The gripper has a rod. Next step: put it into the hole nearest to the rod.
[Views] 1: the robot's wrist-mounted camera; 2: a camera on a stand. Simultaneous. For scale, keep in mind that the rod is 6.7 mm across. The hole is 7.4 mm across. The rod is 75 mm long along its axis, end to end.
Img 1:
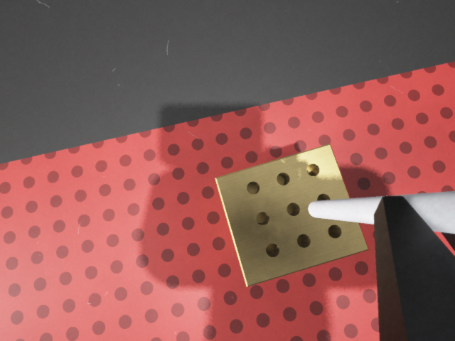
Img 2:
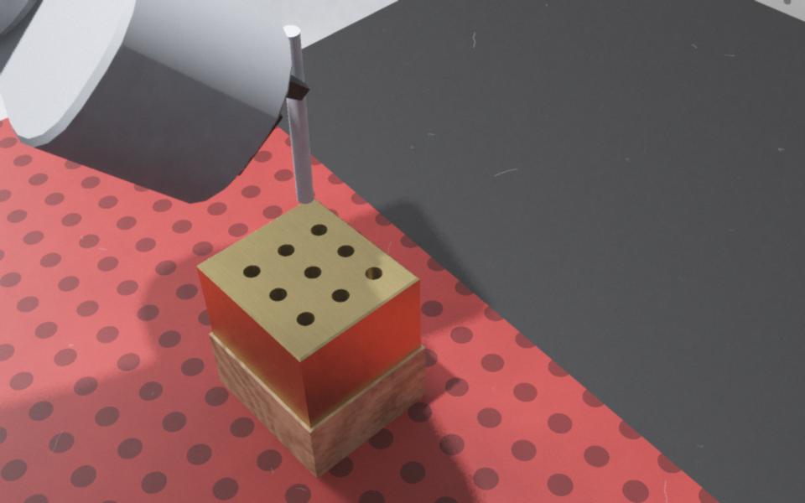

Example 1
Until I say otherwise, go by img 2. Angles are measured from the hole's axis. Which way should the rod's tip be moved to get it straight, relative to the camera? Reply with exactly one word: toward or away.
toward
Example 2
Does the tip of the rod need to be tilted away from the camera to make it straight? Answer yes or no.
no
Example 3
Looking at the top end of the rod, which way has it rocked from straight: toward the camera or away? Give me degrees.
Toward the camera, 1.8°
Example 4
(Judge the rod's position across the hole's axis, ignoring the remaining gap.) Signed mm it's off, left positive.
-0.9 mm
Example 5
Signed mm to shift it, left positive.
0.9 mm
